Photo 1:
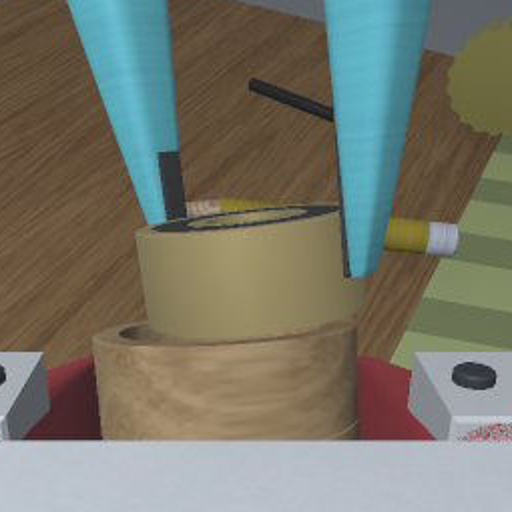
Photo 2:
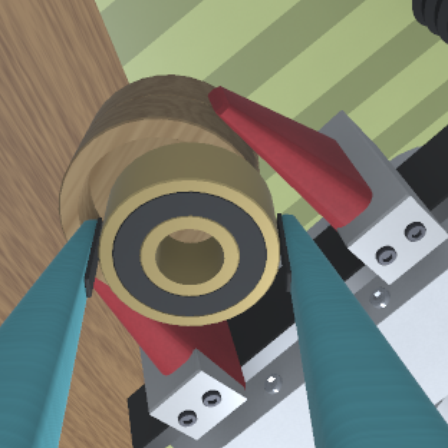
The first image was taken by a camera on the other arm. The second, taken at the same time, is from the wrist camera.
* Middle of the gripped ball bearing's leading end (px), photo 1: (256, 309)
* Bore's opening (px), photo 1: (224, 326)
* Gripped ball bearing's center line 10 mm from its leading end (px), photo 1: (249, 245)
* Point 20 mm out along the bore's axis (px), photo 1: (217, 198)
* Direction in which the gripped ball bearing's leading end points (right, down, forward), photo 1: [0.11, 0.94, 0.32]
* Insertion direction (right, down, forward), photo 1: [0.06, 0.97, 0.22]
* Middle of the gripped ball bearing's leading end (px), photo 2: (190, 216)
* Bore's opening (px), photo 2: (161, 215)
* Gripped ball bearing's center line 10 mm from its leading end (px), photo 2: (190, 245)
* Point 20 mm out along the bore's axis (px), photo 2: (151, 263)
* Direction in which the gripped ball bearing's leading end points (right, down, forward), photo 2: [-0.03, -0.52, 0.85]
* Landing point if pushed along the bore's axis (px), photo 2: (191, 211)
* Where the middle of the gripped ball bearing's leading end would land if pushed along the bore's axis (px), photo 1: (257, 327)

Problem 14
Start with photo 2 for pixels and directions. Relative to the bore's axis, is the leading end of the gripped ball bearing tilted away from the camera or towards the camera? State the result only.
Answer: Towards

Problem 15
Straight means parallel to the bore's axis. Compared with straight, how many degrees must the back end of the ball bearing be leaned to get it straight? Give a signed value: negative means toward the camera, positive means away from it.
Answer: -6°

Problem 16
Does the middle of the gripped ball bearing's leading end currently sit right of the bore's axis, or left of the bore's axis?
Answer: Right

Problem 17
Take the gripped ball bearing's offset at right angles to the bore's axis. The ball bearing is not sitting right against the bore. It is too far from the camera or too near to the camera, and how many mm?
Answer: Too near to the camera, by 1.9 mm.

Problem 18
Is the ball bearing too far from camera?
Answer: No

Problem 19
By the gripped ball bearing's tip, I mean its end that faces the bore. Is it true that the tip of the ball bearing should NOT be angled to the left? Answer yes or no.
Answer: yes

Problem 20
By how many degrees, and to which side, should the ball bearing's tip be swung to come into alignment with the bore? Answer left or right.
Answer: 3 degrees, right
